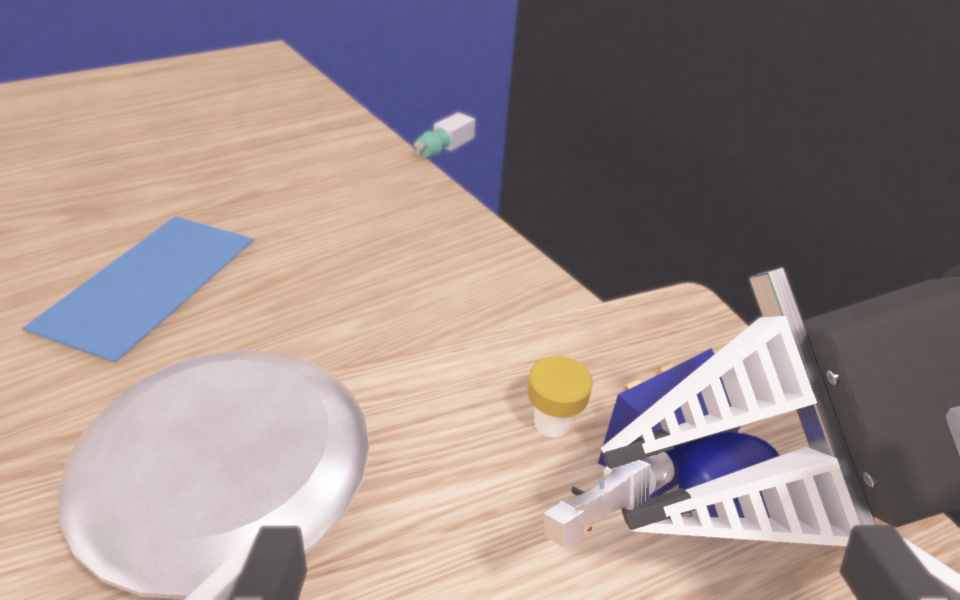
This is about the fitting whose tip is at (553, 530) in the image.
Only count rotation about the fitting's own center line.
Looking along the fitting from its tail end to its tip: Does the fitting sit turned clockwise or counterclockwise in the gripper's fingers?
Counterclockwise
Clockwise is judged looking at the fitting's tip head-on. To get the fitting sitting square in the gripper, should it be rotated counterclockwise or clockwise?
Counterclockwise
